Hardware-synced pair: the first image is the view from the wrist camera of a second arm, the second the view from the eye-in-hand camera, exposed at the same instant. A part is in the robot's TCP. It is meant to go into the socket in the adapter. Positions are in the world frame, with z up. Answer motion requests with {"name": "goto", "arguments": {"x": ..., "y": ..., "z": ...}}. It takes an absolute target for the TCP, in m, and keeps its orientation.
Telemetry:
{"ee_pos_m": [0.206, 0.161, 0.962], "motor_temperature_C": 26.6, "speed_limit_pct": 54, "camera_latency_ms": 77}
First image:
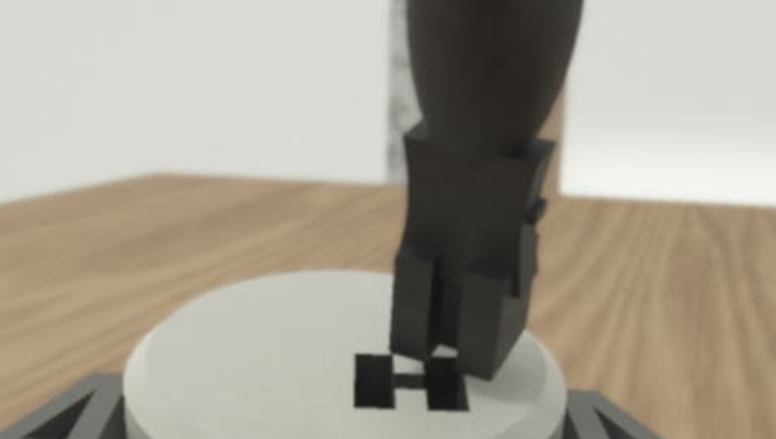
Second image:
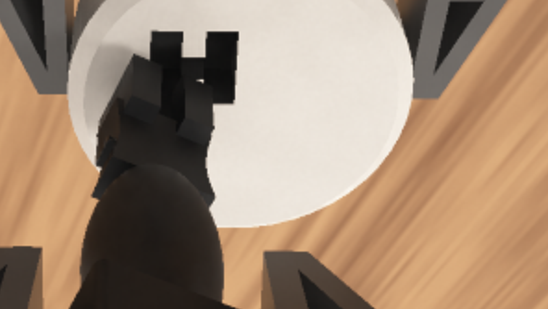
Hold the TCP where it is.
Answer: {"name": "goto", "arguments": {"x": 0.206, "y": 0.161, "z": 0.962}}
